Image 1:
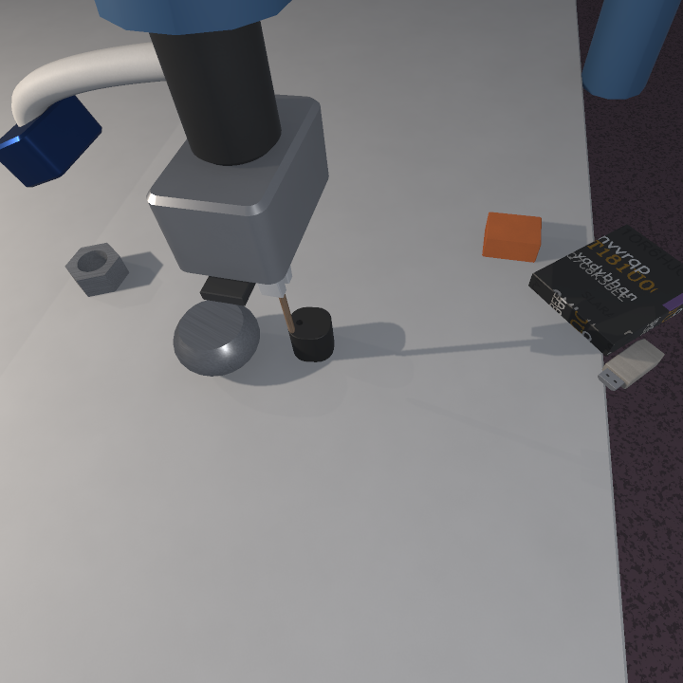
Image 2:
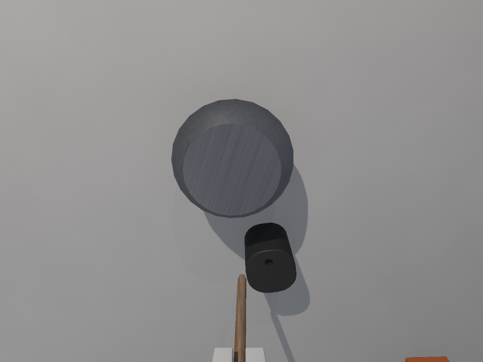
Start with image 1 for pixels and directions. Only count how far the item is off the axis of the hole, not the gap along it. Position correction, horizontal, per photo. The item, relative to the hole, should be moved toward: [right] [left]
Right

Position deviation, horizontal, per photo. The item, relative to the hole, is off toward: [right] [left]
Left

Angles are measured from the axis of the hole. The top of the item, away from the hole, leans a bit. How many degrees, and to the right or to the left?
1.8° to the left

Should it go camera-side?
No.

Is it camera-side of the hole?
Yes.

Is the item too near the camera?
Yes
